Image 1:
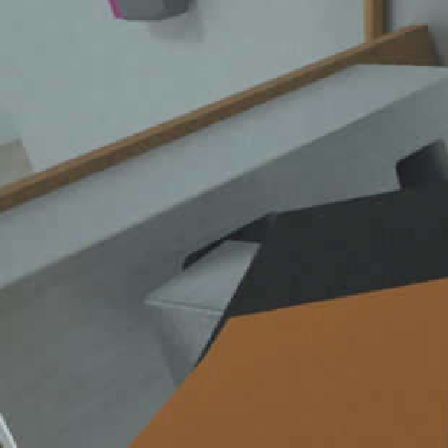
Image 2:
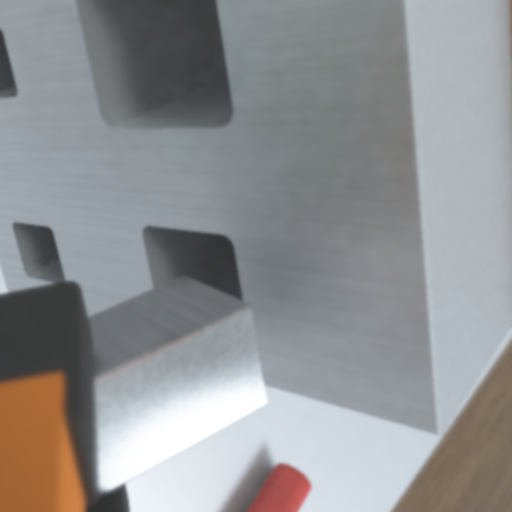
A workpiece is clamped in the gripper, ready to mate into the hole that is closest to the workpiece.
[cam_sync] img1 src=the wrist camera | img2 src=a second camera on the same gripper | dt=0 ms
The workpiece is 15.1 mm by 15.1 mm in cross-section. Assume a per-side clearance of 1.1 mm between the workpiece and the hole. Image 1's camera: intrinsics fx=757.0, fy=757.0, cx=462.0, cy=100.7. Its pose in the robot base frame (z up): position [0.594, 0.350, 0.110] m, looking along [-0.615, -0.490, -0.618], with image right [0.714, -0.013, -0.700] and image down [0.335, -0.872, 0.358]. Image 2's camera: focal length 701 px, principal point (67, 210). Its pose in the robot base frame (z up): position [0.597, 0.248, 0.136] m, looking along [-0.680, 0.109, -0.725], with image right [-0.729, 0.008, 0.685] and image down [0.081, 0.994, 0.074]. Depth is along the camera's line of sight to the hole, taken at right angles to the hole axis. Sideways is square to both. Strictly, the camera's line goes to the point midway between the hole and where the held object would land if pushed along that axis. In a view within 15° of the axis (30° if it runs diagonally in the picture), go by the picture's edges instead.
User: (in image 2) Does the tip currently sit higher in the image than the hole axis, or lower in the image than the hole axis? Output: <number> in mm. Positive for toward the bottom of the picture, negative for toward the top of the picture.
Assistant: 8.9

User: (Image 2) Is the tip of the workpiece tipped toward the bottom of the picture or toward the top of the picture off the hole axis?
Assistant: Down

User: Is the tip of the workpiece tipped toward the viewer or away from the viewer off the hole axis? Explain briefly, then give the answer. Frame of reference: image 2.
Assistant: If it were straight, the workpiece would be seen about 47° from end-on
It's seen about 60° from end-on
Its rear end leans 60 - 47 = 13° away from the viewer, so its tip points toward the viewer
Answer: Toward

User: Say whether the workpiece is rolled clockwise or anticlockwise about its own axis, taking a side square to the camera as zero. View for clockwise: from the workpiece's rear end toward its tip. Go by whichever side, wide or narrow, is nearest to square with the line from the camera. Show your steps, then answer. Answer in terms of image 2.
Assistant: Across its tip, its midline runs from (217, 290) to (232, 379)
Square to the camera, that would run from (201, 290) to (250, 382)
So it's rolled about 35° clockwise
Answer: Clockwise

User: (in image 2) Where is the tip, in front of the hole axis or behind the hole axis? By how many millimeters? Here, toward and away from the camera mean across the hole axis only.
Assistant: 6.1 mm in front

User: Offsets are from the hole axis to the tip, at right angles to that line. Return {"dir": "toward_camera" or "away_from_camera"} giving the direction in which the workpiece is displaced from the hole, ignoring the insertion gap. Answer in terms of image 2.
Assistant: {"dir": "toward_camera"}

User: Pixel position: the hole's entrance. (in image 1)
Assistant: (250, 282)

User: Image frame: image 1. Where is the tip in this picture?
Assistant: (203, 315)

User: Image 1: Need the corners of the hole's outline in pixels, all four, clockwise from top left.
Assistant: (178, 260), (282, 205), (313, 301), (217, 362)

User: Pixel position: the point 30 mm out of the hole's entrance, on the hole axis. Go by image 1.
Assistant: (367, 340)

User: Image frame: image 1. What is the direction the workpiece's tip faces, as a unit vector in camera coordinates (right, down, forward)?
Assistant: [-0.86, 0.03, 0.52]

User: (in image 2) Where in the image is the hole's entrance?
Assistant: (193, 280)

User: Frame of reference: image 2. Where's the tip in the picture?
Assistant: (225, 335)

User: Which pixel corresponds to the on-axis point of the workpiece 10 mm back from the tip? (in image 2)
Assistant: (166, 365)

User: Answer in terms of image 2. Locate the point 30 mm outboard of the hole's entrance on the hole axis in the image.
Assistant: (56, 383)

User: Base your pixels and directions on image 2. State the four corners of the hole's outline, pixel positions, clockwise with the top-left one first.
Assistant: (140, 224), (232, 235), (250, 340), (159, 319)

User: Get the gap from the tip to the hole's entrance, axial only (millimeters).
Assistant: 7.8

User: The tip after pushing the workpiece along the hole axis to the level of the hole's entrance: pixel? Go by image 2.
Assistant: (255, 309)

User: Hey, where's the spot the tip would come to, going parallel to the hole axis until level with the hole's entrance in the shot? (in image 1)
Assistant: (179, 301)

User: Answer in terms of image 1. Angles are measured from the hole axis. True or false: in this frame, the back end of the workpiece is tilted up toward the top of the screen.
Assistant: True

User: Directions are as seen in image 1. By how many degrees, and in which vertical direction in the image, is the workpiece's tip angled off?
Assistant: 13° down
